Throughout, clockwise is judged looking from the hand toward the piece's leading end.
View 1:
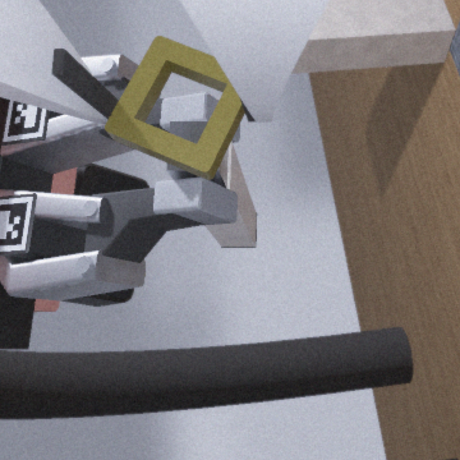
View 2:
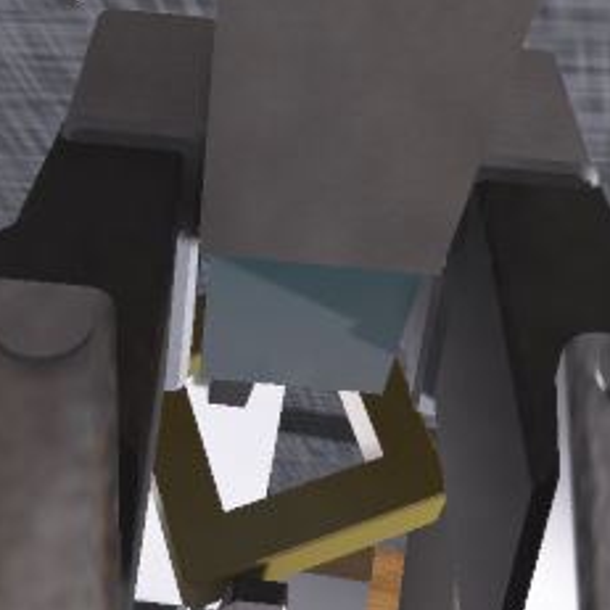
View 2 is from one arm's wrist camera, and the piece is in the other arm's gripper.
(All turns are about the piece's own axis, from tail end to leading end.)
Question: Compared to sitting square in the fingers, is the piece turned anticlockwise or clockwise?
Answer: Clockwise
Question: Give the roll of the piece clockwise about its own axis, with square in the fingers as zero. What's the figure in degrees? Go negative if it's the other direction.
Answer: 23
